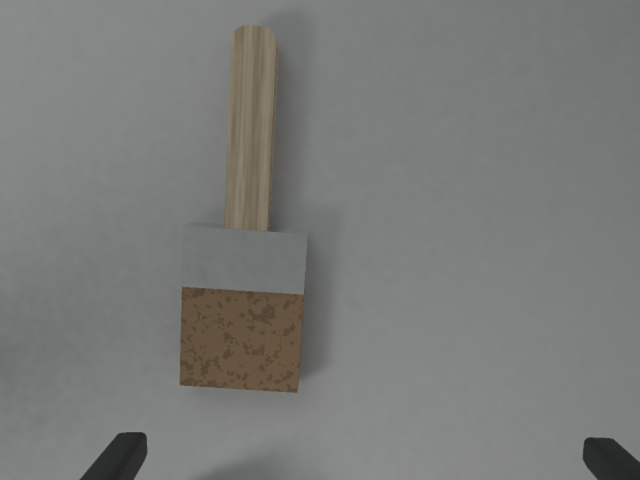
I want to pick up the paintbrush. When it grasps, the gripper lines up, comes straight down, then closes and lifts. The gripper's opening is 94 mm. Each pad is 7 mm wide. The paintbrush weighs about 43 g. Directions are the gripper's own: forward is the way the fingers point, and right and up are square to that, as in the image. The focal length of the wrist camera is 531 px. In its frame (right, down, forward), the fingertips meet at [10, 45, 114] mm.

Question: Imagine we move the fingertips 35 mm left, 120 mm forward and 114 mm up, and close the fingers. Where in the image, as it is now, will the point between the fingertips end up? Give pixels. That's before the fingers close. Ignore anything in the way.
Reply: [260, 22]

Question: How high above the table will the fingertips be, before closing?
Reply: 6 mm

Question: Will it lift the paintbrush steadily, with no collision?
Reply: No

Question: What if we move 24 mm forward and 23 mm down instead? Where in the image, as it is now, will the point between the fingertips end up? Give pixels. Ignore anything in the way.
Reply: [355, 476]

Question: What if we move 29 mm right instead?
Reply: [499, 448]
